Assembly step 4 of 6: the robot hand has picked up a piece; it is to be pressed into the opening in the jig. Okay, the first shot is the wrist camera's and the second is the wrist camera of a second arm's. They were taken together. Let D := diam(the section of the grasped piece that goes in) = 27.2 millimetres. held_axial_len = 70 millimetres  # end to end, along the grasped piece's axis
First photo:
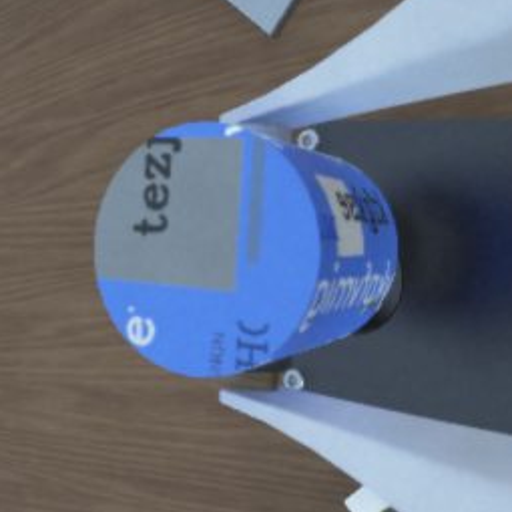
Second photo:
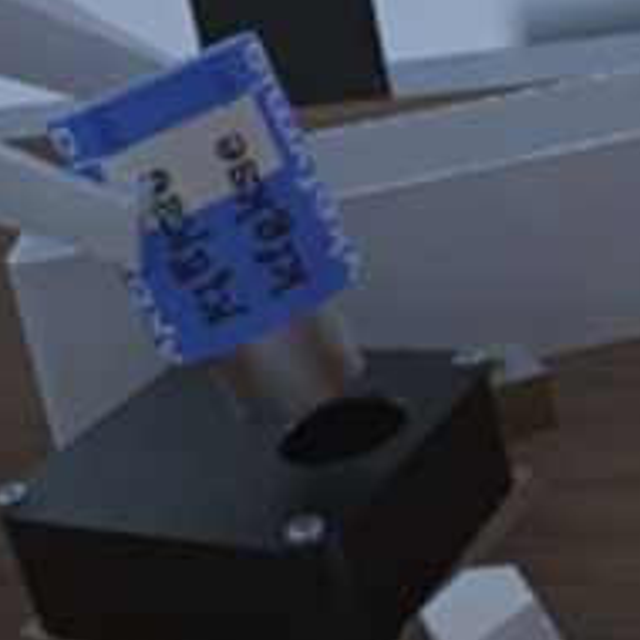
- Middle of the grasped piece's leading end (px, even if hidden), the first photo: x=332, y=248
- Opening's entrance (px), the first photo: x=353, y=279
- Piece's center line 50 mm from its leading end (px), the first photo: x=248, y=249
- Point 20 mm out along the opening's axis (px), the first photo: x=312, y=280
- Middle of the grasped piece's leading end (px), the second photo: x=303, y=392
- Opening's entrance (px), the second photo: x=342, y=427
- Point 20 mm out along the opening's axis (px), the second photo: x=318, y=342
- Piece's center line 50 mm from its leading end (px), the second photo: x=196, y=170
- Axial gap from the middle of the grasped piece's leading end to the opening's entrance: 12.8 mm
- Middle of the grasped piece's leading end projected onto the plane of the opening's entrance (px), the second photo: x=318, y=447
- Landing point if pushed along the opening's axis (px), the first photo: x=357, y=249
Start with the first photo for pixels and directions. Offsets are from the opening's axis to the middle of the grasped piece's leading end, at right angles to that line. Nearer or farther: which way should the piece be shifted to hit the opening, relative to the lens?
Farther
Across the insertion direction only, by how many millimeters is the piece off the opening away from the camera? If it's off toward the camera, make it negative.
-1.4 mm
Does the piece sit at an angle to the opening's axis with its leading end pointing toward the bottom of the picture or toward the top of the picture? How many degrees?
Up, 1 degree
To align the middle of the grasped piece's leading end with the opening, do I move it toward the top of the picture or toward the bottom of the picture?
Down
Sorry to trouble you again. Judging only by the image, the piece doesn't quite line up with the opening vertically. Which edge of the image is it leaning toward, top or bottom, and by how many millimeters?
Top, 7.7 mm
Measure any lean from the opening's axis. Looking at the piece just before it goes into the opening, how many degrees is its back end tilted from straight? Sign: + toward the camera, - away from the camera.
+12°
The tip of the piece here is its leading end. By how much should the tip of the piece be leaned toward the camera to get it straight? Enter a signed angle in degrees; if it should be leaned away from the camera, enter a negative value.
12°
